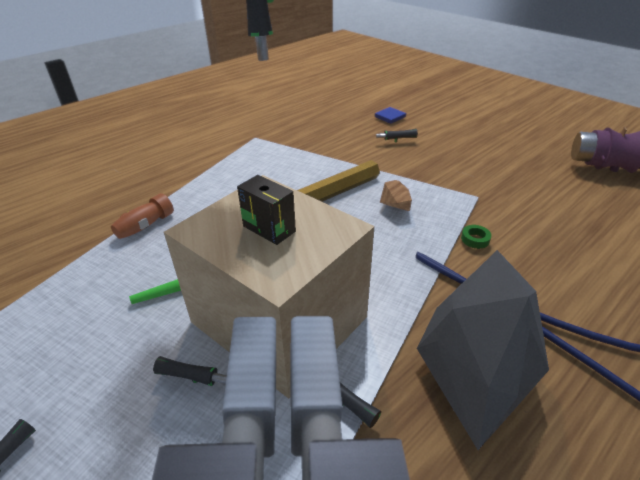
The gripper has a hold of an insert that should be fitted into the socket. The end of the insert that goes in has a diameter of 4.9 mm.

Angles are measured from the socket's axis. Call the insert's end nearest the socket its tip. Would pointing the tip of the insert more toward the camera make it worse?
Yes

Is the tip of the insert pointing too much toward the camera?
Yes

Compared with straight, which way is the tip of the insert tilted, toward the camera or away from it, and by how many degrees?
Toward the camera, 8.7°

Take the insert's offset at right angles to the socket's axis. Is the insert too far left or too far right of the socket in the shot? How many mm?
Right, 6.0 mm

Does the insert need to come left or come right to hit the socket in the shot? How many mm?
Left, 6.0 mm
